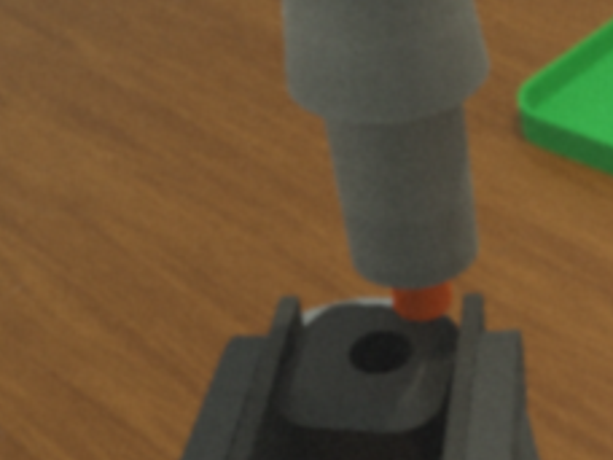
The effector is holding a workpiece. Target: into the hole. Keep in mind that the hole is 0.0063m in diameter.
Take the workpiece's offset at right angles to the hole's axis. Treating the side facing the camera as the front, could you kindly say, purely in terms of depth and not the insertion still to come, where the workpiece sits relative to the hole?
Behind it
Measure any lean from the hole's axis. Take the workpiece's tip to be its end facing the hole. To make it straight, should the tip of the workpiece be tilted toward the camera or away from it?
The tip should be tilted 2° away from the camera.
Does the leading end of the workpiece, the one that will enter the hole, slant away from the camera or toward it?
toward
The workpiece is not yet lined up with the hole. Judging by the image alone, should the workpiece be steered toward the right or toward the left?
Toward the left
